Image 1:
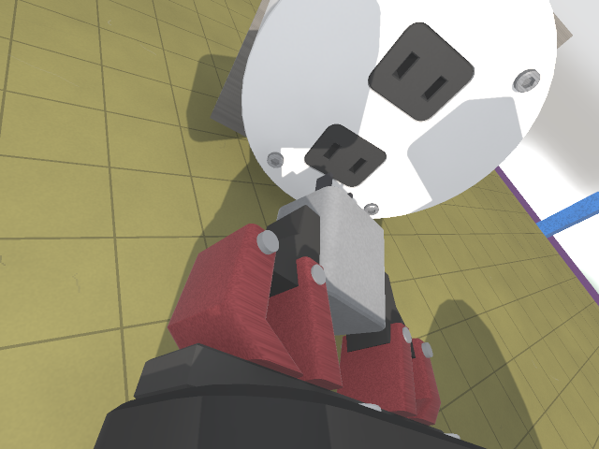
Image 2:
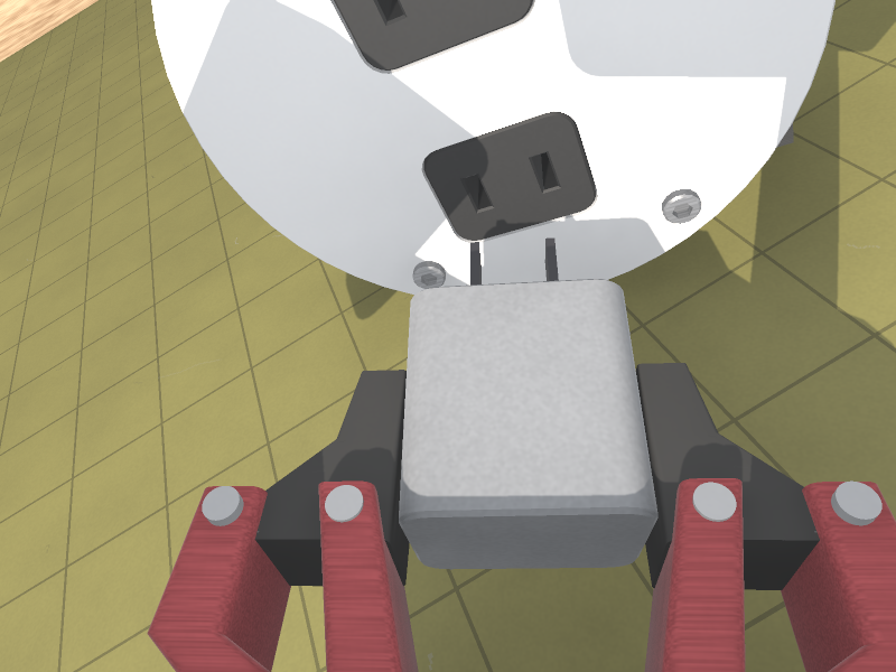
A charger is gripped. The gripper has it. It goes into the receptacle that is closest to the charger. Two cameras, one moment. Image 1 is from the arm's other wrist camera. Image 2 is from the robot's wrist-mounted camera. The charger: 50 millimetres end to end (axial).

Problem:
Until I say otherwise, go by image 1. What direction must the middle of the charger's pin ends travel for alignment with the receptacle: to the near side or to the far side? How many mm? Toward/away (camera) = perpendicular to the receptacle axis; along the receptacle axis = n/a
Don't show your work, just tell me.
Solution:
near side, 3 mm

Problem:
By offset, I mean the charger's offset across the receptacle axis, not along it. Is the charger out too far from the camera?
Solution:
Yes

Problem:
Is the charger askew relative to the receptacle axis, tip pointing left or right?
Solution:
right

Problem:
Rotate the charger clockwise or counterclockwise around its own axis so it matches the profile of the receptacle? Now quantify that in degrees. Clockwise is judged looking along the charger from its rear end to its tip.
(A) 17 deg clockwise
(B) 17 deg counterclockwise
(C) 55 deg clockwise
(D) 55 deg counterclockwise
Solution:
B

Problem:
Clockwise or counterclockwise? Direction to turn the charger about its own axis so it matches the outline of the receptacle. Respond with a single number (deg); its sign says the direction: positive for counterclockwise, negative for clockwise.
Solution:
17

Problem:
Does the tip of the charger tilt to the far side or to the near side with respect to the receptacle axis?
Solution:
near side

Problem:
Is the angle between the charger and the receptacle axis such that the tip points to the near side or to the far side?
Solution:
near side

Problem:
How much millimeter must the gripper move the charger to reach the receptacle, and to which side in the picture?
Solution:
4 mm to the right

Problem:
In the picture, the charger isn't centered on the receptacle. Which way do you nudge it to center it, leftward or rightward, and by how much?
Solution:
Rightward, 4 mm
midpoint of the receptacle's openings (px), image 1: (344, 159)
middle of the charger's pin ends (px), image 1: (335, 185)
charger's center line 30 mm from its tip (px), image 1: (328, 255)
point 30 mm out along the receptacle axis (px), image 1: (349, 215)
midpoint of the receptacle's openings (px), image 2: (510, 183)
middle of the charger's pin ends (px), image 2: (512, 250)
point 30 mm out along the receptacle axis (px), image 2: (513, 306)
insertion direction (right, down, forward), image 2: [0.05, -0.76, 0.65]
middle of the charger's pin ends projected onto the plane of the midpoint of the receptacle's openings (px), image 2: (511, 206)
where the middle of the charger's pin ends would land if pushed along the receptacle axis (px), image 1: (334, 165)
